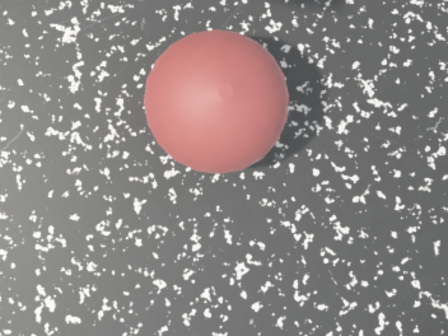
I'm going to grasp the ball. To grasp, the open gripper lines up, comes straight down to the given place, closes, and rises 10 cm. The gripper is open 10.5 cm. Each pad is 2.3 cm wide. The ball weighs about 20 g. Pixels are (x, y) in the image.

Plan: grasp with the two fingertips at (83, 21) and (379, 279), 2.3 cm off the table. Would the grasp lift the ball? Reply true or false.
true
